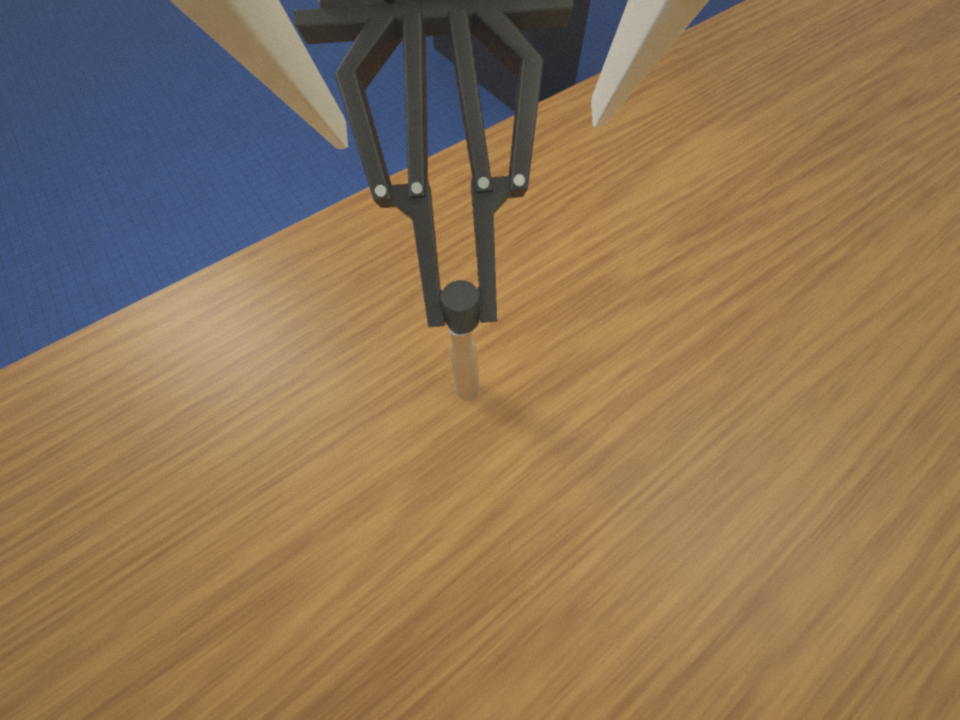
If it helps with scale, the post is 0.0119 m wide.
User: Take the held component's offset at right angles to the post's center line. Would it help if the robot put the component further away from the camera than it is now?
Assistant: Yes
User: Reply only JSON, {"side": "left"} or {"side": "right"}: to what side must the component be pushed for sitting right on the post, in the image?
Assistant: {"side": "left"}
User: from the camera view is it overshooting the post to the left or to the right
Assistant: to the right
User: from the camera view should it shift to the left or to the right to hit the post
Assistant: to the left
